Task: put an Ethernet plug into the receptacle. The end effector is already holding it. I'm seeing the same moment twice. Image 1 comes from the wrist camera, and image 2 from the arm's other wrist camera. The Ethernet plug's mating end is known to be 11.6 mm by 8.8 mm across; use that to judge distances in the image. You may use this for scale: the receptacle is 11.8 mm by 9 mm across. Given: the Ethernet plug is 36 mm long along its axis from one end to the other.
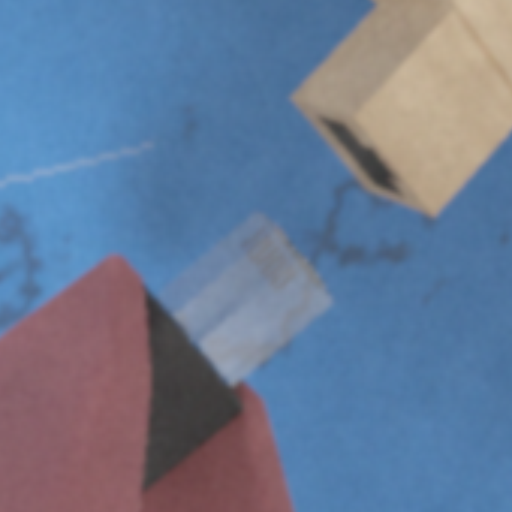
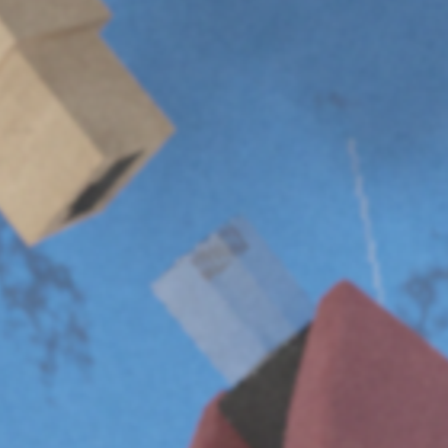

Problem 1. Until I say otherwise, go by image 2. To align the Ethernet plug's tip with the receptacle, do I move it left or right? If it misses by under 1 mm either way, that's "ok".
Left

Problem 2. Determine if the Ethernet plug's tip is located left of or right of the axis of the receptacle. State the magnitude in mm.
Right, 3.6 mm

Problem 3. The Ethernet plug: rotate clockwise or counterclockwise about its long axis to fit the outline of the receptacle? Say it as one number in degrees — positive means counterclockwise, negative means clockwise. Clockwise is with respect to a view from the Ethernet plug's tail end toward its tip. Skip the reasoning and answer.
0.0

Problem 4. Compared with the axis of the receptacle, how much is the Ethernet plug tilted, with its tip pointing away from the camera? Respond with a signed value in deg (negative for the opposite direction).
-6.9

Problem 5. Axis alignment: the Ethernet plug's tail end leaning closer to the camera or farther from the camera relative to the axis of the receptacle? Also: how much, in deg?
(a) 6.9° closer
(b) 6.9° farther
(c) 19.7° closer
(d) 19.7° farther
b
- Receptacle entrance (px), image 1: (360, 155)
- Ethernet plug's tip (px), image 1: (296, 255)
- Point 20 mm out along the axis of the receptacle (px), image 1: (237, 286)
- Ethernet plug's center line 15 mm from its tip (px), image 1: (192, 342)
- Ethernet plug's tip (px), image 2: (194, 248)
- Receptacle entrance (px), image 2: (102, 186)
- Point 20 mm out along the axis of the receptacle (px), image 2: (211, 319)
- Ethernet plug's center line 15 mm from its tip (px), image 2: (277, 350)
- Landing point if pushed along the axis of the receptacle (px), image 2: (126, 164)
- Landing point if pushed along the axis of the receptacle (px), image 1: (371, 174)

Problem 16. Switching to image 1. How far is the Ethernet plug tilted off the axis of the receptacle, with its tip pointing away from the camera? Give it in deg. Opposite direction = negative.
-2.6

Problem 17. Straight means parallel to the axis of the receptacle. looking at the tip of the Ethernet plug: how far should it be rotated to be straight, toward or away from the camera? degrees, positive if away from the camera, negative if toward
+2.6°
